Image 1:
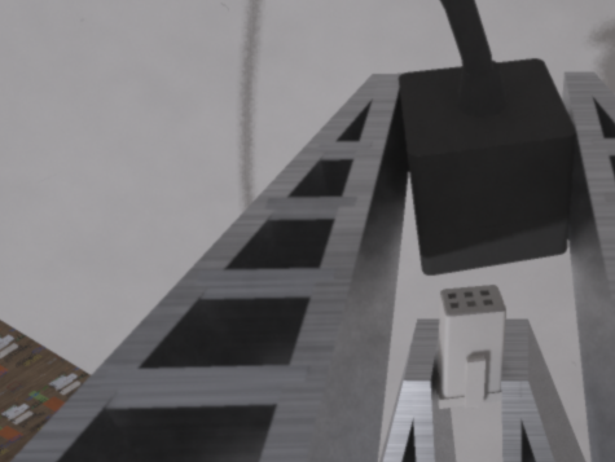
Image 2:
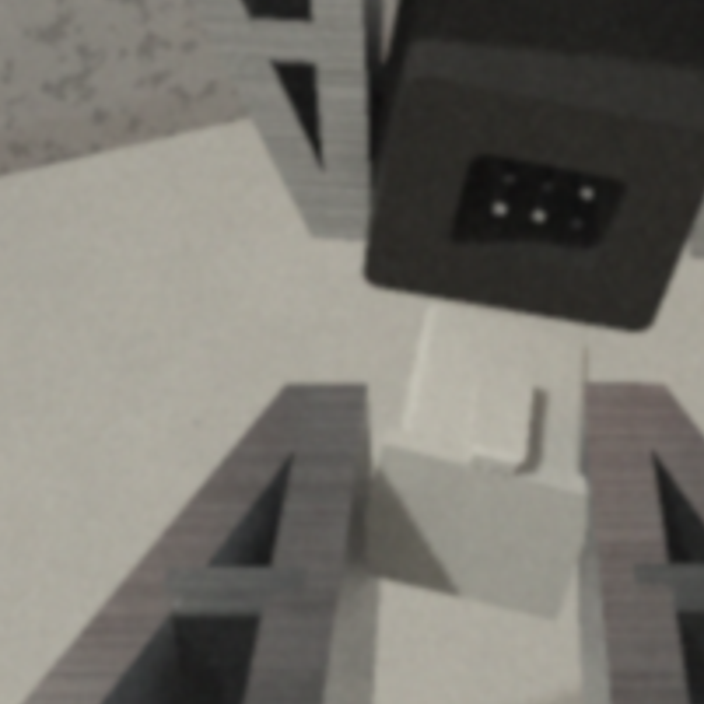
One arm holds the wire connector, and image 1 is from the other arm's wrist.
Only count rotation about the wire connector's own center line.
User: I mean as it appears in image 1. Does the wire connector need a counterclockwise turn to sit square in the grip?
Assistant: No
